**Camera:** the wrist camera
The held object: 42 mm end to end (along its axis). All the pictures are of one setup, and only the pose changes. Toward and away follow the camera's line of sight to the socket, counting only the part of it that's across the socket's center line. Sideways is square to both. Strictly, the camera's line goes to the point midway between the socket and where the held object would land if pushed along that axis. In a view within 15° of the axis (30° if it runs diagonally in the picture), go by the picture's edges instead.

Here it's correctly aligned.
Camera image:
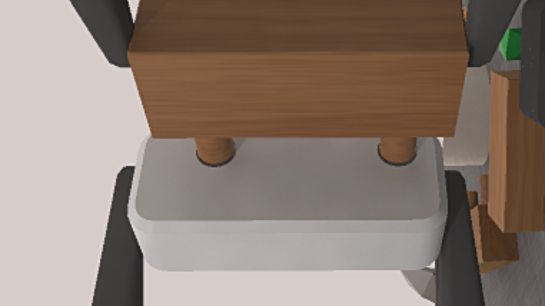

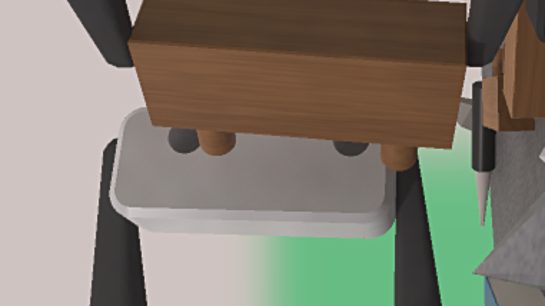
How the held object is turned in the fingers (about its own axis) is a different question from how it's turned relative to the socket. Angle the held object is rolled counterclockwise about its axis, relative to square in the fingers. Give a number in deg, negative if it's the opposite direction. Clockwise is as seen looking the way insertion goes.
-6
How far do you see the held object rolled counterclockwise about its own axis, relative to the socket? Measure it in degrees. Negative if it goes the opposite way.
-2
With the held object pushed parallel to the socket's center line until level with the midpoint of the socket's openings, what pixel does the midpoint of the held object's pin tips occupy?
x=314, y=164

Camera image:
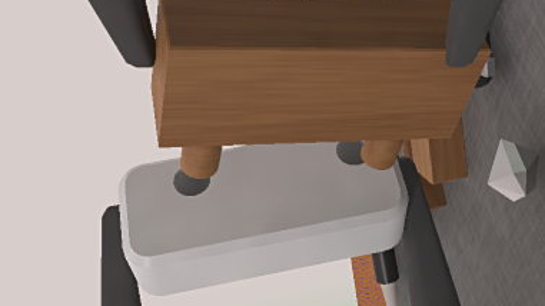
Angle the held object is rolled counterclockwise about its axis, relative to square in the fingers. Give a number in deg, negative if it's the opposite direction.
14
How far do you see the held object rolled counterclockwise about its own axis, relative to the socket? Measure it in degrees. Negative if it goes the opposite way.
0
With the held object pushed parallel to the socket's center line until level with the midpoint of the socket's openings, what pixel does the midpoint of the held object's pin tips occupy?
x=294, y=203

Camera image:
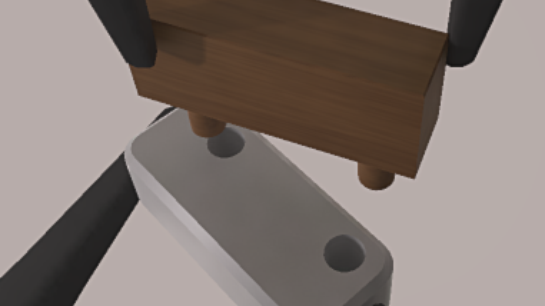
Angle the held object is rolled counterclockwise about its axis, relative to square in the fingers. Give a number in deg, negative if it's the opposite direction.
-21
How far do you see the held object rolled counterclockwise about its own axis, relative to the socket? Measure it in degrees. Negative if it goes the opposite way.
26
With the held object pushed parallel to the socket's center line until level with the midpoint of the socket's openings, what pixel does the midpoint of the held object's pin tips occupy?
x=292, y=167

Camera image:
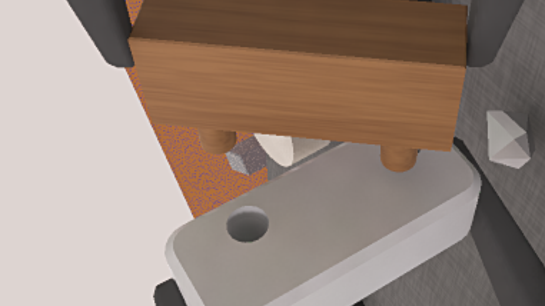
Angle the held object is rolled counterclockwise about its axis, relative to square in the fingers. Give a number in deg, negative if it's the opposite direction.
-7
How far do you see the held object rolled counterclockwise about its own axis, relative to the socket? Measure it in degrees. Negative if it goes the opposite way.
-39
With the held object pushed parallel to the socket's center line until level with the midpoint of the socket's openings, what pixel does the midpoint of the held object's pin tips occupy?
x=308, y=155

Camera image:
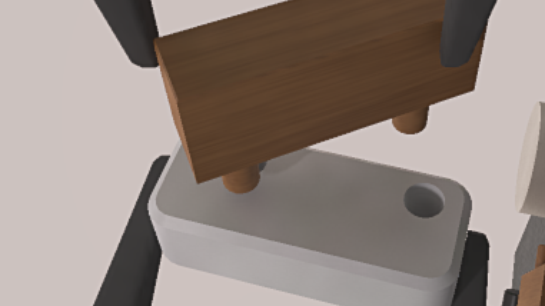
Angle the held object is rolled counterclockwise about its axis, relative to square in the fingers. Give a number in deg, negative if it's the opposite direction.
23
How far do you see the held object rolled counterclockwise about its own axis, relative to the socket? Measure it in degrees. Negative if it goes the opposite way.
38
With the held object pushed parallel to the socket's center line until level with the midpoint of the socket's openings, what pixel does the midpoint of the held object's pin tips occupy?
x=327, y=155
